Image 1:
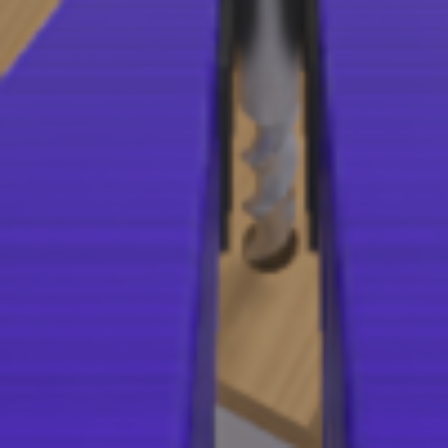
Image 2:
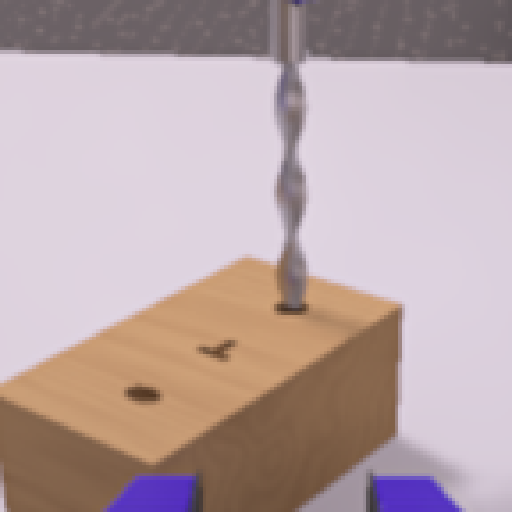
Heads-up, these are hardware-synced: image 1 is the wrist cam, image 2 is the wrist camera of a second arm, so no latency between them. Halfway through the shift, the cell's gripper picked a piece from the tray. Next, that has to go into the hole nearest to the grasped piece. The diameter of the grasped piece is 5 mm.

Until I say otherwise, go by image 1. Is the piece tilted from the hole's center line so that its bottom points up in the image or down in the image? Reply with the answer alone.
Down
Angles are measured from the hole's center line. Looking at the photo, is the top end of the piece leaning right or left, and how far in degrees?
Right, 12°
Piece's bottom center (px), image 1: [268, 243]
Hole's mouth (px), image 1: [269, 244]
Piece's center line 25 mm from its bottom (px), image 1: [268, 146]
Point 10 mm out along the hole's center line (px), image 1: [247, 212]
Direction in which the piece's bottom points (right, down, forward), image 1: [0.00, 0.48, 0.87]
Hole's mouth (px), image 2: [291, 307]
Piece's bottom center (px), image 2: [292, 304]
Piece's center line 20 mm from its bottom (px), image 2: [290, 173]
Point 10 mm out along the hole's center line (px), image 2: [290, 247]
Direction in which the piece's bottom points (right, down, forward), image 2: [0.01, 0.94, 0.35]
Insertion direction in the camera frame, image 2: [0.01, 0.85, 0.53]
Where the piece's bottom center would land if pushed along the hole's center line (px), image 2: [292, 307]
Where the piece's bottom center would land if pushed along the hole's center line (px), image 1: [270, 245]
